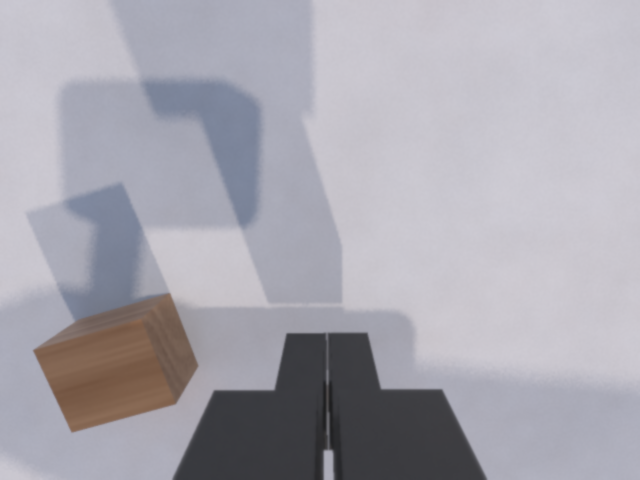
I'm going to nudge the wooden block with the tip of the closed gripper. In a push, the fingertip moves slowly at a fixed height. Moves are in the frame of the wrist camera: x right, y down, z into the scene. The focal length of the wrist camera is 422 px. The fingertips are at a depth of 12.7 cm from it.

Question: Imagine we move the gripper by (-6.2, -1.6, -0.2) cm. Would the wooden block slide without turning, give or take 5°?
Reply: No
